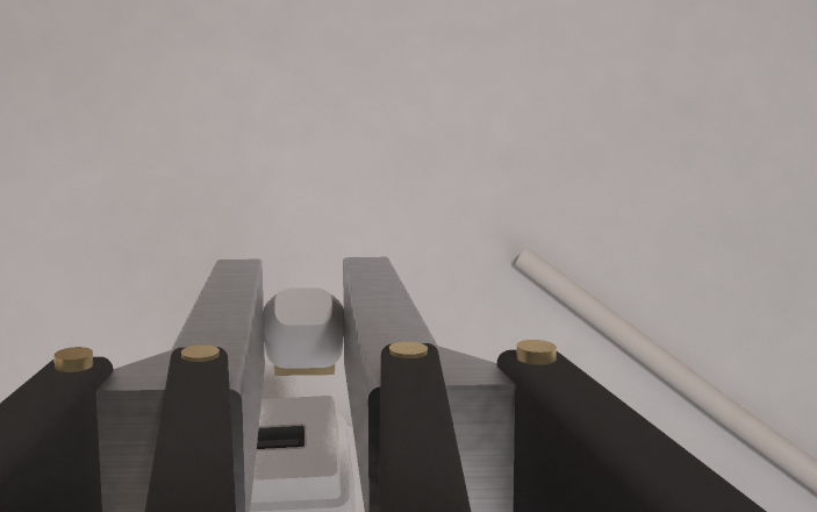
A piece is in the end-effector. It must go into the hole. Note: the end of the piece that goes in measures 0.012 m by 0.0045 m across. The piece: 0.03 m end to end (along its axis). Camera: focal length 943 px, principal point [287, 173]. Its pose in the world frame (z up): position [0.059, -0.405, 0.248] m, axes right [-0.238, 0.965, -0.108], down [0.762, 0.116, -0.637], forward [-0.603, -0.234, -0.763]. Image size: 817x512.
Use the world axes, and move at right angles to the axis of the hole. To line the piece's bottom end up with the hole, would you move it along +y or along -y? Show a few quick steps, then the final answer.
Move right ≈ -9.2 mm, along [-0.44, 0.90, 0.00]
Move farther from the camera ≈ 0.4 mm, along [-0.90, -0.44, 0.00]
y: -9.2 × 0.9 + 0.4 × -0.44 = -8.5 mm
=> -y
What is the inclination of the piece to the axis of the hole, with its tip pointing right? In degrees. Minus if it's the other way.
-3
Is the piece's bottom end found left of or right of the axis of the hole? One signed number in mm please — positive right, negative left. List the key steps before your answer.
Tip at [304, 364], hole at [276, 437]
Gap along the axis ≈ 30.0 mm
Pushed straight in, it lands at [317, 429]
Its miss has a component of 41.1 px right
Scale that way ≈ 4.47 px/mm
Offset = 41.1 / 4.47 = 9.2 mm
=> 9.2
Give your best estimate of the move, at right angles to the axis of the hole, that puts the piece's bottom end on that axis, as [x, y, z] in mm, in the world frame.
[3.6, -8.5, 0.0]
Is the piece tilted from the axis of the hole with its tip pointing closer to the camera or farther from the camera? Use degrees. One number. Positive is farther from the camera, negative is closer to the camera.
10
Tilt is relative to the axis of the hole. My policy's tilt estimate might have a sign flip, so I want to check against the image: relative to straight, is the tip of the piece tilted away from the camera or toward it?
The tip is tilted away from the camera.
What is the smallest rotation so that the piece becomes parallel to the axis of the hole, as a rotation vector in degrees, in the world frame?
[7, -8, 0]
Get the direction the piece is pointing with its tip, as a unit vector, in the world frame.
[-0.13, -0.12, -0.98]
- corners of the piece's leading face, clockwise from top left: [274, 354], [334, 353], [334, 375], [274, 376]
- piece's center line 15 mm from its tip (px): [303, 337]
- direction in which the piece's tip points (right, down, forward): [0.02, 0.51, 0.86]
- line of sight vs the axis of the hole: 25°
